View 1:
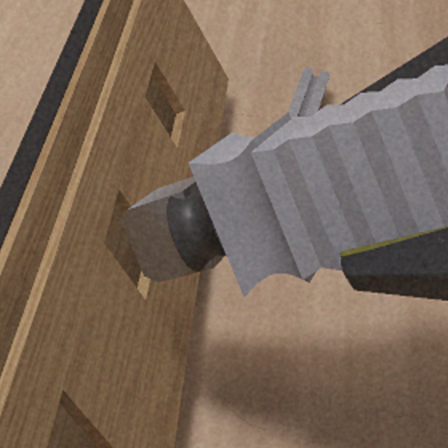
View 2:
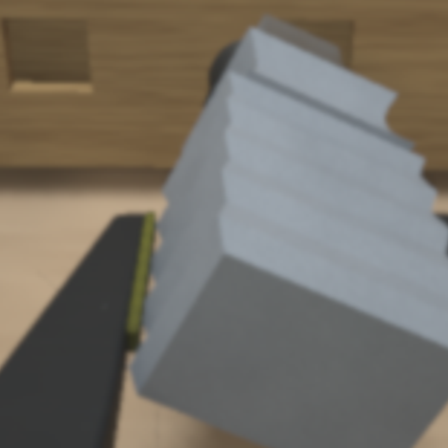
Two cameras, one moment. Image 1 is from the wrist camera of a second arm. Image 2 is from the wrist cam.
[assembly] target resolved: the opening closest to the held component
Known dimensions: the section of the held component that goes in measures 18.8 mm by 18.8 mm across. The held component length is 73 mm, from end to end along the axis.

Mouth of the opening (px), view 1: (132, 243)
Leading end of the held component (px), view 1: (143, 238)
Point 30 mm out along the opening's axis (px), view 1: (241, 212)
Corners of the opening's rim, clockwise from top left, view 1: (119, 189), (157, 244), (145, 300), (104, 243)
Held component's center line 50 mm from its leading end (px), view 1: (351, 175)
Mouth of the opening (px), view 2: (309, 57)
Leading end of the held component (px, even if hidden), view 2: (282, 53)
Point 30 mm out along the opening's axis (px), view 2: (324, 142)
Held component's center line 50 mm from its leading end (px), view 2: (294, 226)
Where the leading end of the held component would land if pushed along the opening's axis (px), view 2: (280, 34)
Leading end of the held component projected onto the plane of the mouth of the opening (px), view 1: (115, 246)
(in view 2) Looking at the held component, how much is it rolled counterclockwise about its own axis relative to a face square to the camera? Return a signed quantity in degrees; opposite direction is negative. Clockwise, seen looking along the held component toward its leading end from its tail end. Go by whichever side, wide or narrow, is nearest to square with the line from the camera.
-31
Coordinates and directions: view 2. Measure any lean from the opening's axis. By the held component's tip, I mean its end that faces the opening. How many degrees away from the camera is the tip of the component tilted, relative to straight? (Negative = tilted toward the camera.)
2°
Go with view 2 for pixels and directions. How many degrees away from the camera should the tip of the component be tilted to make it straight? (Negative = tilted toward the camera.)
-2°
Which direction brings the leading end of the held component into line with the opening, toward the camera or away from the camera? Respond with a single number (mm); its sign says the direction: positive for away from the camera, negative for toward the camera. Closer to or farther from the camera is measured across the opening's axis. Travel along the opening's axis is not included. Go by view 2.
+7.3
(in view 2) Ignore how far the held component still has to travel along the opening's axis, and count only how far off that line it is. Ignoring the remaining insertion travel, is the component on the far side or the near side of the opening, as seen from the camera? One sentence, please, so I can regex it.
It is on the near side.
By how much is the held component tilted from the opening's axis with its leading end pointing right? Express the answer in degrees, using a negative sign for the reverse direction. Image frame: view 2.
+1
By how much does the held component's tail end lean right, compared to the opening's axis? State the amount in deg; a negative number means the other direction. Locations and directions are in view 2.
-1
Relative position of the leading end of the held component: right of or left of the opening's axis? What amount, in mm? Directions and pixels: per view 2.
Left, 6.5 mm
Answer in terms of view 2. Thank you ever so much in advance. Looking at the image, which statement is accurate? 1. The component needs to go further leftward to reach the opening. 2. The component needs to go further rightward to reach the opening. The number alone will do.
2
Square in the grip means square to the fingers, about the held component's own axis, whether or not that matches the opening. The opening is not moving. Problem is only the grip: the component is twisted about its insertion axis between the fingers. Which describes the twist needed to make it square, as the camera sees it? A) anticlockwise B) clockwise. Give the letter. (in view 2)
A
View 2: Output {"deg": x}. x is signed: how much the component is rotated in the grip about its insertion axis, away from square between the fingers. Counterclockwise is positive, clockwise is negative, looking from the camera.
{"deg": -26}
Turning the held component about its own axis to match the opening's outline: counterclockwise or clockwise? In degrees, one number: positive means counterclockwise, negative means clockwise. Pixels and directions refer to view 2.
+26
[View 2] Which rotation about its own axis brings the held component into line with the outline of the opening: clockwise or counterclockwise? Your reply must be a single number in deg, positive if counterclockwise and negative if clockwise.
+26
